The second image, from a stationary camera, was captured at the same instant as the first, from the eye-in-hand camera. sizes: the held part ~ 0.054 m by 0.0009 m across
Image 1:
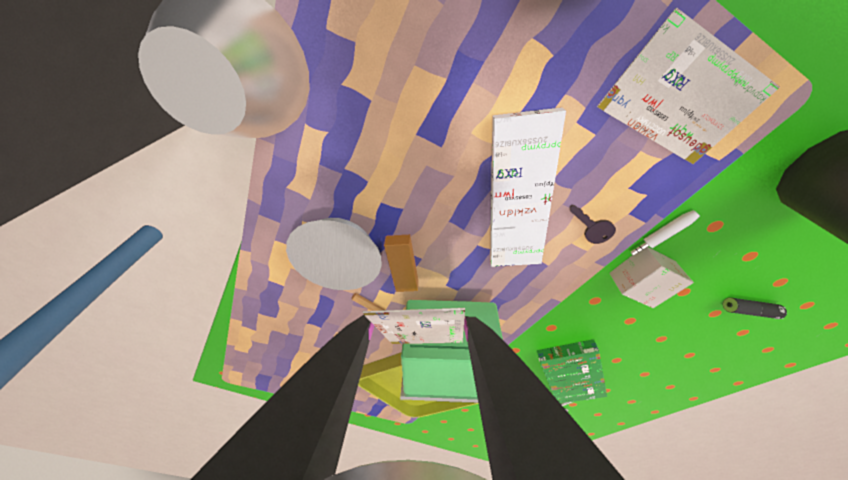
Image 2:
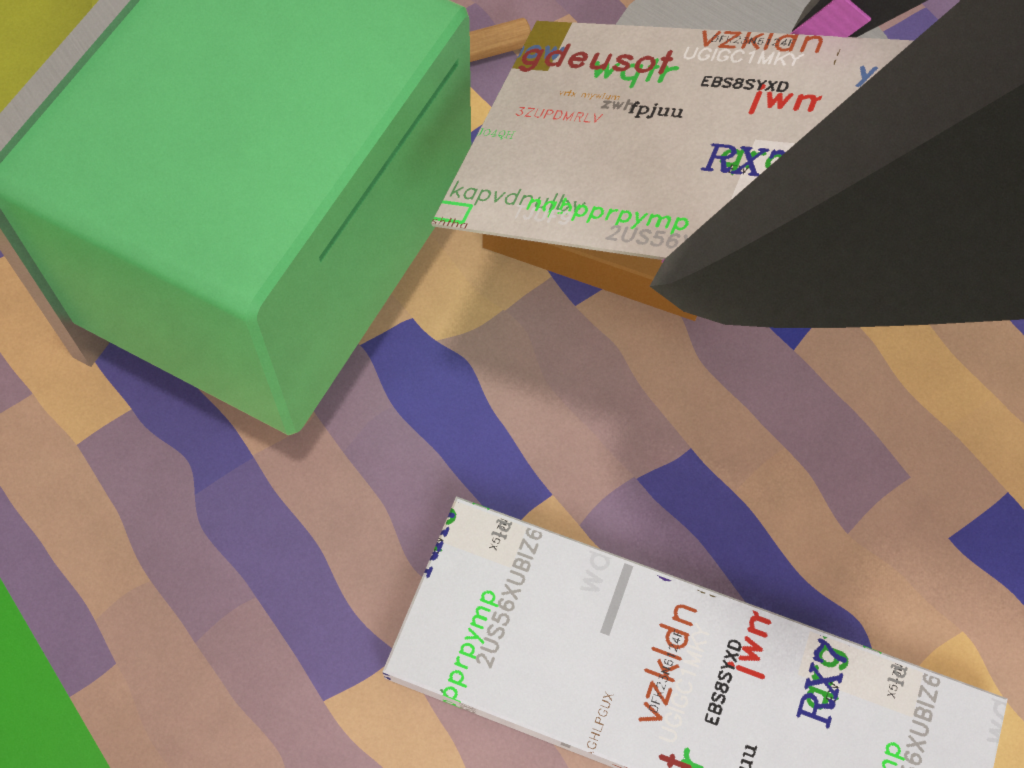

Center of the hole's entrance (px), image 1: (444, 347)
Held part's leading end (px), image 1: (426, 342)
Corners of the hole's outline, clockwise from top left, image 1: (409, 344), (478, 347), (478, 349), (409, 347)
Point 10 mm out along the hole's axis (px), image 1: (444, 340)
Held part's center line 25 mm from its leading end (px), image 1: (423, 335)
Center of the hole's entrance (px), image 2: (391, 156)
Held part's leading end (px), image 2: (486, 119)
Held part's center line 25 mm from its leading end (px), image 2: (597, 130)
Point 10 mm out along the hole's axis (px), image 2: (434, 176)
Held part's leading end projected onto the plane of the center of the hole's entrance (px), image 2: (424, 91)
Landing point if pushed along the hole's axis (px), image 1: (426, 352)
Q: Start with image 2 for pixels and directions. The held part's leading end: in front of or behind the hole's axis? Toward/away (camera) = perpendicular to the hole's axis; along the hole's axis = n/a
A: Behind
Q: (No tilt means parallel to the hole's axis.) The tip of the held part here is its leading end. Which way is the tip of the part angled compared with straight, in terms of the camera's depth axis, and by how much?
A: Away from the camera, 16°
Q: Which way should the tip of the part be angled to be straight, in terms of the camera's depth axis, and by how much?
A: Toward the camera, 16°
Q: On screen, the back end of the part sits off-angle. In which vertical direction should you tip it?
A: Down
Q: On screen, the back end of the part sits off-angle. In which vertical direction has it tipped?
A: Up
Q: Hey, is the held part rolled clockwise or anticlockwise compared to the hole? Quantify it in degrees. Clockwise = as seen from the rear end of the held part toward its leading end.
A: Anticlockwise, 1°
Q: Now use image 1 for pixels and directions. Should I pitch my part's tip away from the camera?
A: No.
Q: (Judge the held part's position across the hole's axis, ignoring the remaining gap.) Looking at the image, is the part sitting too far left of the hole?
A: Yes
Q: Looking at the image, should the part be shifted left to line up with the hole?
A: No
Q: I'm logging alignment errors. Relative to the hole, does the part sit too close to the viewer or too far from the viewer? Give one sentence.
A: It sits too close to the viewer.
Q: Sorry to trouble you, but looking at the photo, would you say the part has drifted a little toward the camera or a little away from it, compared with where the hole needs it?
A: toward
